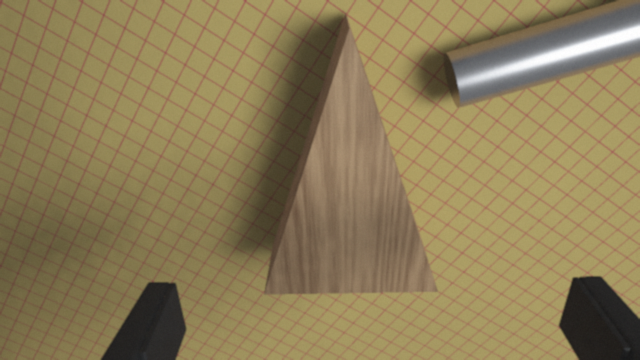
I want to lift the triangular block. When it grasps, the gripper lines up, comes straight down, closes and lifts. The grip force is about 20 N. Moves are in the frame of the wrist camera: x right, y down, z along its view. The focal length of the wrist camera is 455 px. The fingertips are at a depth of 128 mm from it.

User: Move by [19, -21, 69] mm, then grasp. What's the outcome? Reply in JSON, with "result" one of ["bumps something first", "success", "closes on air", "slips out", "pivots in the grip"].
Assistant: {"result": "success"}

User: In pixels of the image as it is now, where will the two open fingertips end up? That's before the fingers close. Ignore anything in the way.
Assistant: [274, 213] and [523, 209]

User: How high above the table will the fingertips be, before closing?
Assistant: 22 mm

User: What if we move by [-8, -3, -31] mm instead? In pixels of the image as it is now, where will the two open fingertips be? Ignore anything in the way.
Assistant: [98, 330] and [604, 324]

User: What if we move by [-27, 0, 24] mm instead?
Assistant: [125, 286] and [444, 281]

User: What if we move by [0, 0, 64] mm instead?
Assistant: [227, 263] and [482, 259]

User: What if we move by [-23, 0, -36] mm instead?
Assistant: [16, 355] and [548, 350]
